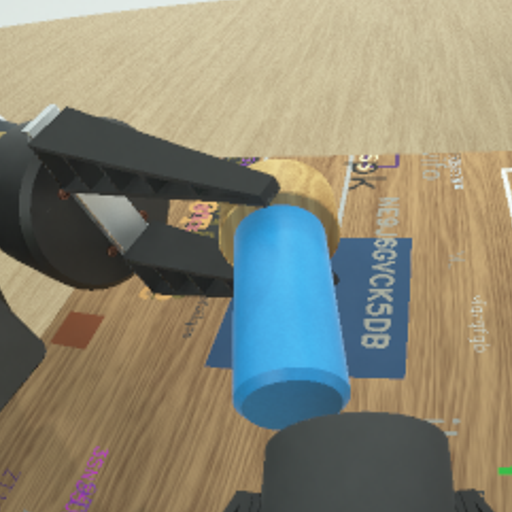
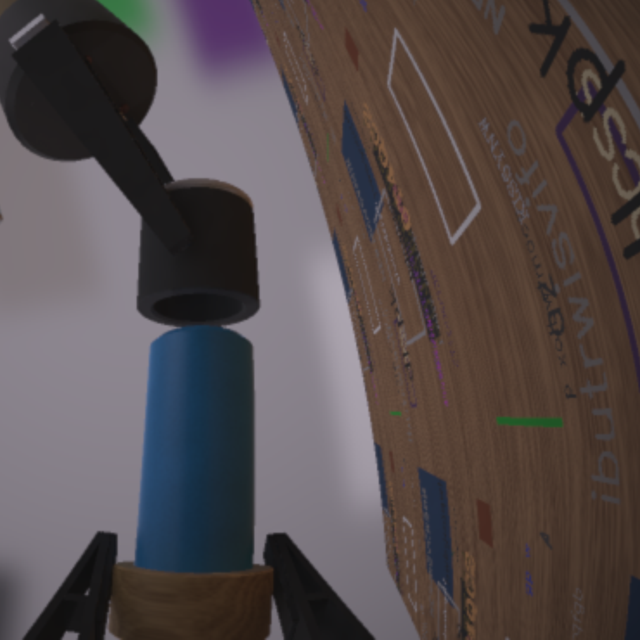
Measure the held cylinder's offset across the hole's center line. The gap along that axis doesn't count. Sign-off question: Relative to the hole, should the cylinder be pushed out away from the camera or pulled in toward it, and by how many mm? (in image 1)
In toward the camera, 5.6 mm
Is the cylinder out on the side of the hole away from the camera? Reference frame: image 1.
Yes
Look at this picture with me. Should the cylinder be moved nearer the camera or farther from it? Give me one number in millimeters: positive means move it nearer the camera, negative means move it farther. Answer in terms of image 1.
+5.6 mm
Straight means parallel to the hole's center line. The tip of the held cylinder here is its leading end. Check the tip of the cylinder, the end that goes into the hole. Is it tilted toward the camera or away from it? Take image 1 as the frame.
Toward the camera
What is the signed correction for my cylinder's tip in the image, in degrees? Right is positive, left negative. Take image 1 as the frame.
-6°
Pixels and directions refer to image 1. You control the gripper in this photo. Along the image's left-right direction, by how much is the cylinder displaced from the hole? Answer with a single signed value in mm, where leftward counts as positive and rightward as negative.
+13.7 mm
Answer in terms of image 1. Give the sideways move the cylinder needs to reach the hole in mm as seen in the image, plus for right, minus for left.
+13.7 mm
